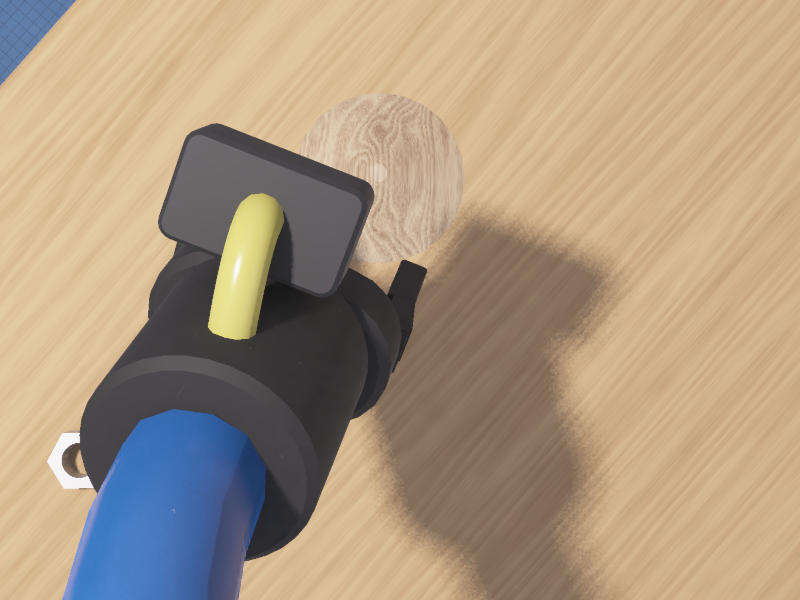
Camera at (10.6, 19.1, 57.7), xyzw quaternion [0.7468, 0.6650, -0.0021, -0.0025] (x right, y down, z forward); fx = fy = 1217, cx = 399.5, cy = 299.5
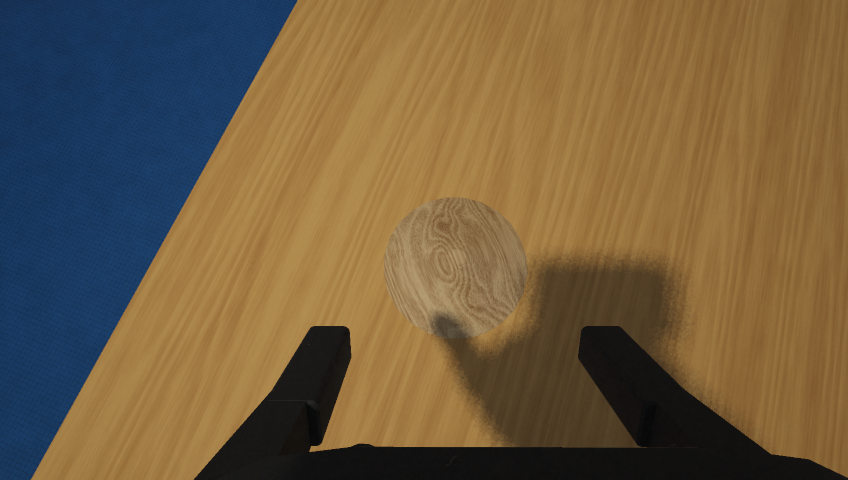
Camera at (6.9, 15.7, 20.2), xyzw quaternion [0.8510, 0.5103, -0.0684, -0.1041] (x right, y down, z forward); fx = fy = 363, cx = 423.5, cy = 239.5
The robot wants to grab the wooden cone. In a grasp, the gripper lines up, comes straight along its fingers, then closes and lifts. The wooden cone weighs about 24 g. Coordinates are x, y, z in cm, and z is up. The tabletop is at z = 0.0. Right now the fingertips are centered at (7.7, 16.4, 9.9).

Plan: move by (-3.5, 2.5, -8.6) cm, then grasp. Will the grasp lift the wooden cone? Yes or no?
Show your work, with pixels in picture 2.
Open fingertips: (397, 255) and (514, 254)
Their height above the table: 1.3 cm
Way in: clear.
The fingers overlap it by 1.0 cm from their tips.
They meet a corner or a slope.
That's too steep for friction to hold.
Answer: No

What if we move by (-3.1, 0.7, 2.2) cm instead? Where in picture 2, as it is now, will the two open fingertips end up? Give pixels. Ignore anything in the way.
(303, 213) and (566, 212)

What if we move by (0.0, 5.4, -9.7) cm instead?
(476, 289) and (589, 289)

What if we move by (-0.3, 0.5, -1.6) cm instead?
(371, 324) and (565, 324)

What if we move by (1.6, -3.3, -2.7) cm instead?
(296, 434) and (486, 434)

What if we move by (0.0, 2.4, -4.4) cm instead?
(428, 310) and (584, 310)

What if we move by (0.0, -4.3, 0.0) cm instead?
(200, 424) and (438, 424)

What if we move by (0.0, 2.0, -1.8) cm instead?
(418, 311) and (609, 310)

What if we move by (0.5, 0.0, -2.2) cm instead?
(371, 355) and (560, 355)
